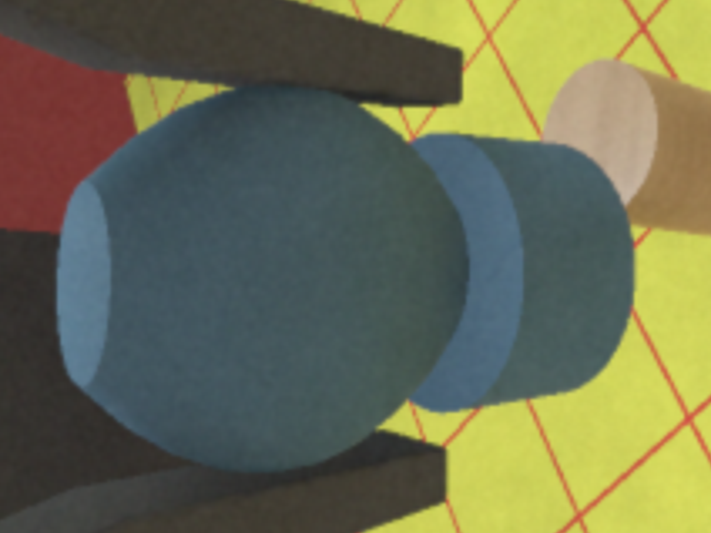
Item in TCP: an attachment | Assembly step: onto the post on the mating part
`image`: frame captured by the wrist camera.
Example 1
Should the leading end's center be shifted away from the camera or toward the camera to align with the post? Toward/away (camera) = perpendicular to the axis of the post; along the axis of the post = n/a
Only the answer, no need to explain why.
Toward
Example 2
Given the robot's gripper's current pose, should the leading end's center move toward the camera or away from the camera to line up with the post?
Toward
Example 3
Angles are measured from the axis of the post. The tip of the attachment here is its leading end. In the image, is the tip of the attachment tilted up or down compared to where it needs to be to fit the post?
up
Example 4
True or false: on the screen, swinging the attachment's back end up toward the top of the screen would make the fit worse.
False
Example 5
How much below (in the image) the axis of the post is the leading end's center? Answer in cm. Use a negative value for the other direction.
1.46
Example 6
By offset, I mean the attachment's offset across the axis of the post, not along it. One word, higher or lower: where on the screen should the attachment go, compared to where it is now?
higher
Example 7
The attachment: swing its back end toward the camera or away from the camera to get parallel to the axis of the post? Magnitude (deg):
1.0° toward
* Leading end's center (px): (548, 268)
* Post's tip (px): (596, 138)
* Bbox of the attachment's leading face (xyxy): [473, 144, 637, 393]
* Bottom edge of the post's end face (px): (583, 219)
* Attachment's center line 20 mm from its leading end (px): (376, 274)
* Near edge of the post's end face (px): (655, 144)
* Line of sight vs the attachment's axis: 50.1°
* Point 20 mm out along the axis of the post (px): (436, 100)
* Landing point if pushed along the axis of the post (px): (558, 268)
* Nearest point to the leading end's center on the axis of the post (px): (587, 136)
